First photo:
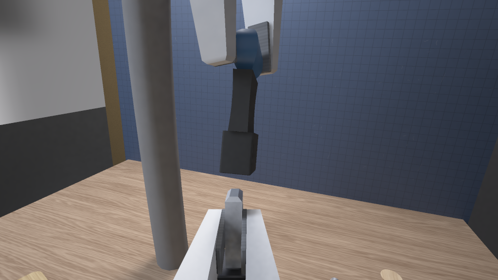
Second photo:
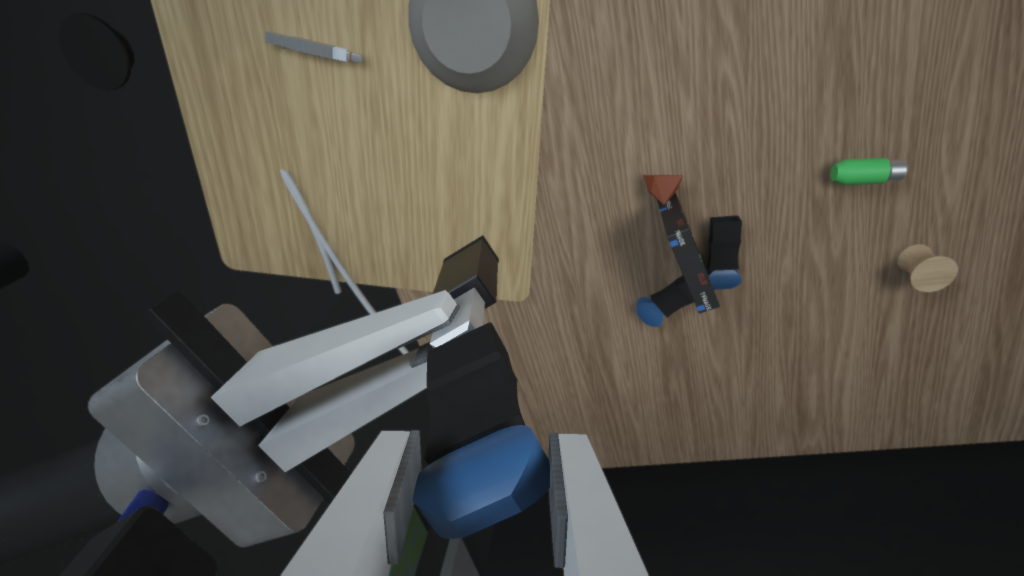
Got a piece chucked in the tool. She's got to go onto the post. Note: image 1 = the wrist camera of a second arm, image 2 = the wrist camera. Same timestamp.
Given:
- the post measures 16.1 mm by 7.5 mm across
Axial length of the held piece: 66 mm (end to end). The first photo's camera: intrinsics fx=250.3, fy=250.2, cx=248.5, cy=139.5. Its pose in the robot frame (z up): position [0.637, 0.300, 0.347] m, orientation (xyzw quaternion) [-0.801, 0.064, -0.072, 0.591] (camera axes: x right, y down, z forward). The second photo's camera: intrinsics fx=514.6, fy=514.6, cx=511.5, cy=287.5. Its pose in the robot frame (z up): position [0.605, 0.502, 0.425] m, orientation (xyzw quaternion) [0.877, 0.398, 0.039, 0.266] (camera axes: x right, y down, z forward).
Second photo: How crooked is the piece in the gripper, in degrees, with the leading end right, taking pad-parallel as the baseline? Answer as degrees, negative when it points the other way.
-8
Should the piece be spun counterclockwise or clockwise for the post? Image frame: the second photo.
Counterclockwise
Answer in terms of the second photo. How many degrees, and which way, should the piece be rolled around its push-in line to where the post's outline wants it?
7° counterclockwise.
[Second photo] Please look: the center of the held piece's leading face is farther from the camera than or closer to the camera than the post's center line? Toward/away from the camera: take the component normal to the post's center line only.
Closer
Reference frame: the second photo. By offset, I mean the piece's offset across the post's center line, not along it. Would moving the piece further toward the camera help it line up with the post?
No
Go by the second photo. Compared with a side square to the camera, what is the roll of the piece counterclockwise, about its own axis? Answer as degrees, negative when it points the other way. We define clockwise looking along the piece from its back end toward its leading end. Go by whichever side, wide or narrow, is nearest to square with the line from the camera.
+21
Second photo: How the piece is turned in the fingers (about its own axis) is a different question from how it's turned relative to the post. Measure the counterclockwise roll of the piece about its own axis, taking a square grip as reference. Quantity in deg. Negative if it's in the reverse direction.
+25
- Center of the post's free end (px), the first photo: (234, 192)
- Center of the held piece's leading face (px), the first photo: (238, 171)
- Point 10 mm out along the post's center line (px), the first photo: (234, 171)
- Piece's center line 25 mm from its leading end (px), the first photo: (243, 119)
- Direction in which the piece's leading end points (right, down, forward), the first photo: [-0.08, 1.00, -0.01]
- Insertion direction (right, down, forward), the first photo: [0.00, 1.00, 0.09]
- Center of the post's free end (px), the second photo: (455, 343)
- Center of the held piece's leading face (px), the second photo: (468, 353)
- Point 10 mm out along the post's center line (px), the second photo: (452, 357)
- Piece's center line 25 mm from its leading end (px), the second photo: (473, 399)
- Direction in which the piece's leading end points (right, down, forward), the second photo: [-0.13, -0.39, 0.91]
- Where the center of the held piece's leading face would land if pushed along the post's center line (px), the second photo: (470, 340)
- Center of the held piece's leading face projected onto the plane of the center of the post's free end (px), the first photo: (238, 189)
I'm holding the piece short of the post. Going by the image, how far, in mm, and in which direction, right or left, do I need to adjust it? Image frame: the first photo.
2.1 mm, left
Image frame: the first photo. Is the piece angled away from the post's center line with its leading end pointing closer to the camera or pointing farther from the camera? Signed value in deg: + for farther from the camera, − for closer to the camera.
-5
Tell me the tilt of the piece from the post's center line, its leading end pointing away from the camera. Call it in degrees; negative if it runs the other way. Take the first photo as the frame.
-5
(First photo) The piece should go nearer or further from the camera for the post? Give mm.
Nearer, 4.7 mm.
